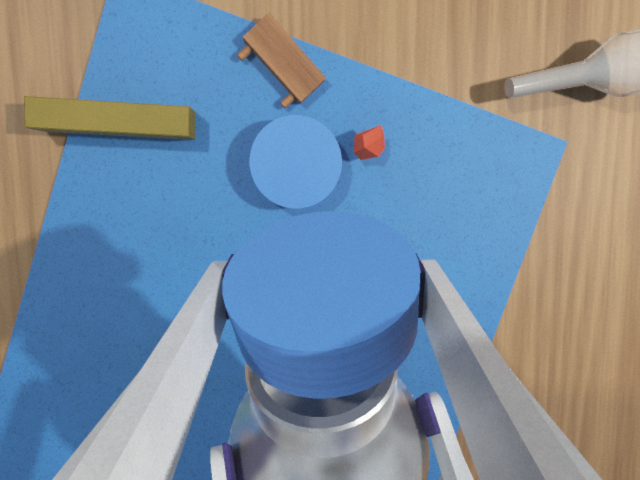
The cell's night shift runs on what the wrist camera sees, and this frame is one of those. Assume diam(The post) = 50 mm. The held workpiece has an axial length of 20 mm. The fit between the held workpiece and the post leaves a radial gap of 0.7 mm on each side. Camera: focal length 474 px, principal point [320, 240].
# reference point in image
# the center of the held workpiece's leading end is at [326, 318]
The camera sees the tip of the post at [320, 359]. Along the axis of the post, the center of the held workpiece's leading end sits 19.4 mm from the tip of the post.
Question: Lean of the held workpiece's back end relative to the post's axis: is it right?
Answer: no

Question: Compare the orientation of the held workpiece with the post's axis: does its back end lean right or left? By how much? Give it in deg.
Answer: 2.8° left

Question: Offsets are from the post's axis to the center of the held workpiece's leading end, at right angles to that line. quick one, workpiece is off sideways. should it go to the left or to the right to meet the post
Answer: to the left
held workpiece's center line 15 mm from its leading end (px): [321, 283]
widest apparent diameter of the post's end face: 147 px
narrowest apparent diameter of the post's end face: 123 px
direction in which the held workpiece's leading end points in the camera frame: [0.10, 0.76, 0.64]
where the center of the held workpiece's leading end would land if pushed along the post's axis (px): [329, 357]
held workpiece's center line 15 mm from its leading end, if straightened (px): [324, 283]
